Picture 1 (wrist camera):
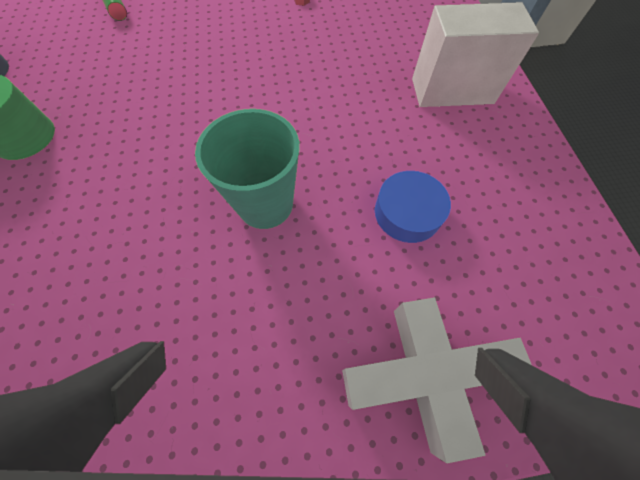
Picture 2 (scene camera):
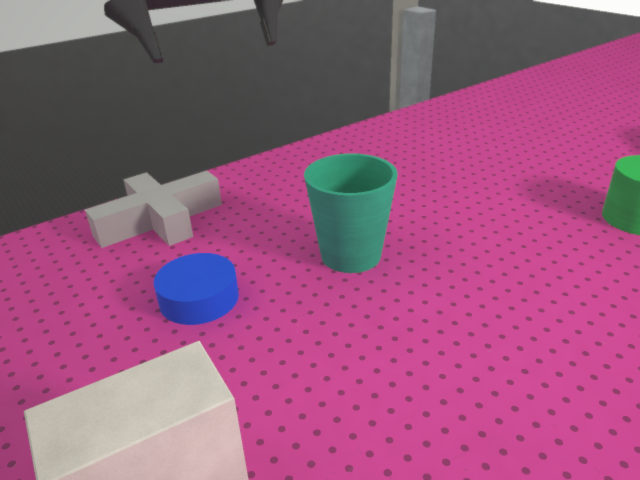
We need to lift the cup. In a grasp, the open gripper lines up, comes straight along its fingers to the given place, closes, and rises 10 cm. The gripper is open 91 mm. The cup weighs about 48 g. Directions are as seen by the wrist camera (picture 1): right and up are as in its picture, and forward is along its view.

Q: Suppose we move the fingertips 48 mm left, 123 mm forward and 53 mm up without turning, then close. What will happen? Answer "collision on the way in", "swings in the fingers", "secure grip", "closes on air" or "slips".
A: closes on air

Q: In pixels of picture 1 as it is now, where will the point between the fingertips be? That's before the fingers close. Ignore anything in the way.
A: (250, 214)

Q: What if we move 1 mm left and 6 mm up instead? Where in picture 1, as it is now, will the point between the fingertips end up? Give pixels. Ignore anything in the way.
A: (316, 339)

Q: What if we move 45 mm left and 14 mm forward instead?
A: (188, 342)

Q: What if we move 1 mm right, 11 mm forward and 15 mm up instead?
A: (322, 300)

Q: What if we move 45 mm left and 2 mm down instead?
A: (165, 364)

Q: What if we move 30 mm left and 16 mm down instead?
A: (218, 411)

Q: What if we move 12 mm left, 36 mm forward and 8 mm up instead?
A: (290, 305)

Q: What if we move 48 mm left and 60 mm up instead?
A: (157, 153)

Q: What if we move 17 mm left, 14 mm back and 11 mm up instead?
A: (253, 333)
